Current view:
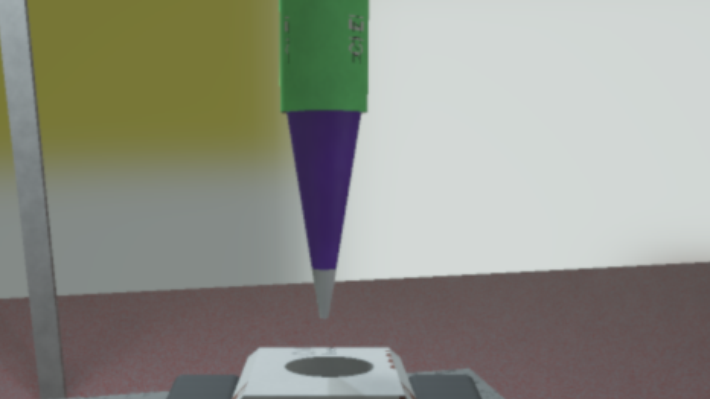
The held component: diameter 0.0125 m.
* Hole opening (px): (329, 366)
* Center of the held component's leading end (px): (324, 317)
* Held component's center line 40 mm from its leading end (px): (324, 36)
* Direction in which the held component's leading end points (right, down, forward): [0.00, 0.98, 0.20]
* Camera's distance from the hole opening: 12.5 cm
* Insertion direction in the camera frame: [0.00, 0.98, 0.20]
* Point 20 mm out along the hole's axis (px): (329, 232)
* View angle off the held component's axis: 80°
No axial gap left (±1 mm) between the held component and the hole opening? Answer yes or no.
No
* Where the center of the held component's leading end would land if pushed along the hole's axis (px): (324, 364)
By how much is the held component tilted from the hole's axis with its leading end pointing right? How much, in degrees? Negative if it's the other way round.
0
